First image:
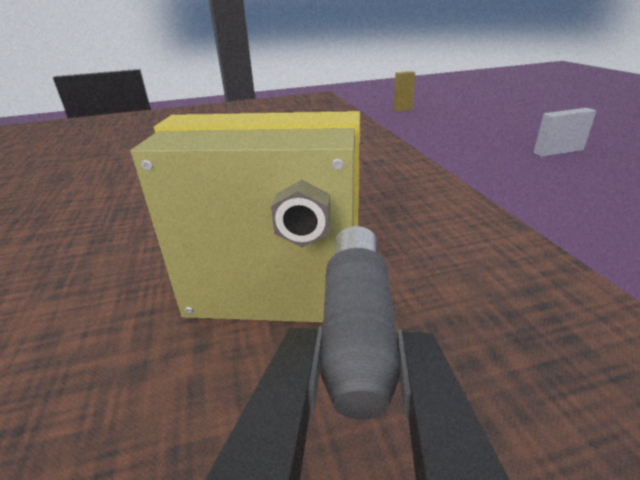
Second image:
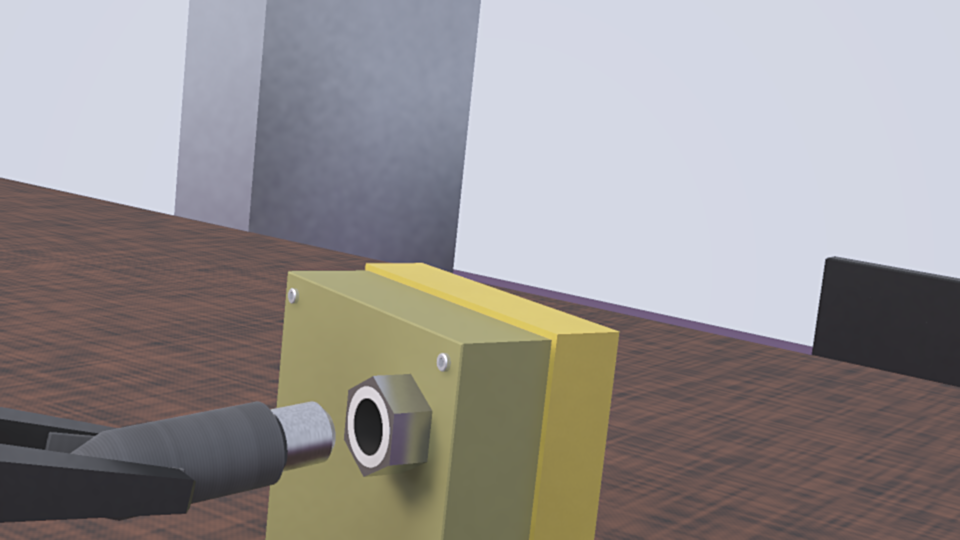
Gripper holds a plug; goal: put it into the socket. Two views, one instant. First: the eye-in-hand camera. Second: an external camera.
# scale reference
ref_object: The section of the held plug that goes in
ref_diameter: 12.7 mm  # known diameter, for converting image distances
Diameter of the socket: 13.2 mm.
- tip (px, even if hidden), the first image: (355, 239)
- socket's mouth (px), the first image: (300, 220)
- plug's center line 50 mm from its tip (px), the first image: (360, 392)
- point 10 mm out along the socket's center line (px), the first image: (296, 235)
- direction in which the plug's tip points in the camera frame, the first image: [0.05, -0.62, 0.78]
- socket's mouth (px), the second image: (368, 426)
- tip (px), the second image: (324, 430)
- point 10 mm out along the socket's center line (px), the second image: (329, 429)
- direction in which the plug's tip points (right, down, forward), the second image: [0.80, -0.12, 0.59]
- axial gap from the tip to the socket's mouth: 23.1 mm
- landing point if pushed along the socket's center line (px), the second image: (419, 422)
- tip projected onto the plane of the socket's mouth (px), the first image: (356, 204)

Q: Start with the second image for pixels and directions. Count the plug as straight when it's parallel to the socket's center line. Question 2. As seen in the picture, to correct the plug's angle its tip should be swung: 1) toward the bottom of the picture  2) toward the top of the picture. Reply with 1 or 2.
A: 1

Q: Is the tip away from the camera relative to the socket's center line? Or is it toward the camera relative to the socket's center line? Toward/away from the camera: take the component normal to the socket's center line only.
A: toward

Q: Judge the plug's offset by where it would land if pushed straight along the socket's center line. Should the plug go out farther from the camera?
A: Yes
